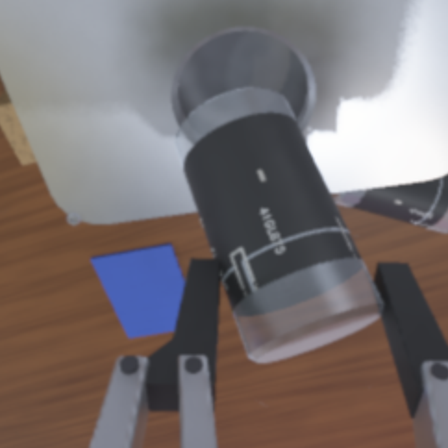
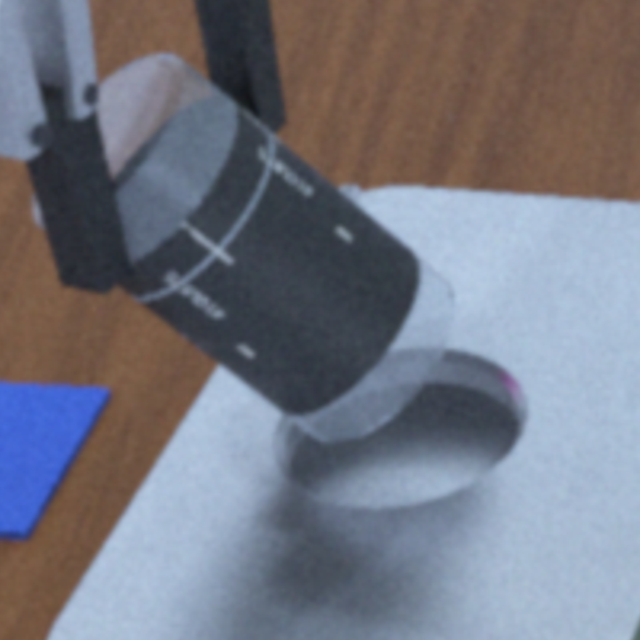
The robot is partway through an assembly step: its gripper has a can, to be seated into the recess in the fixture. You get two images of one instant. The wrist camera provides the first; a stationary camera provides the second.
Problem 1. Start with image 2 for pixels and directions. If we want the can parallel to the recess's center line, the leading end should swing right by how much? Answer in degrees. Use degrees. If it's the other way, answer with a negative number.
-34.5

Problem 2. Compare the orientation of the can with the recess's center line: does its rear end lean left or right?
left

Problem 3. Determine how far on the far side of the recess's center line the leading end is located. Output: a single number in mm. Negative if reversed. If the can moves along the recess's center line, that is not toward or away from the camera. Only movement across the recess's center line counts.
6.4

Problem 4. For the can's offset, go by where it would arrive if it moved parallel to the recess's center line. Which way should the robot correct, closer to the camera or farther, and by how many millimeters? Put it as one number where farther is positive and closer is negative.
-6.4 mm
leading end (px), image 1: x=230, y=124
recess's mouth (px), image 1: x=243, y=100
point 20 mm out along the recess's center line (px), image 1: x=246, y=124
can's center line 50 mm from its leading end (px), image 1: x=282, y=250
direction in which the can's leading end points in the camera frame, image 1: [-0.32, -0.86, 0.40]
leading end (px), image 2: x=385, y=361
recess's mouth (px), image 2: x=400, y=425
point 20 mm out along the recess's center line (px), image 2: x=384, y=348
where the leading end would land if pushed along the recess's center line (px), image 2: x=395, y=407
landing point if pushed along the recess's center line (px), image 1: x=230, y=110

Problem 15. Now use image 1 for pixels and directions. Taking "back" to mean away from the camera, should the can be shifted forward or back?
forward
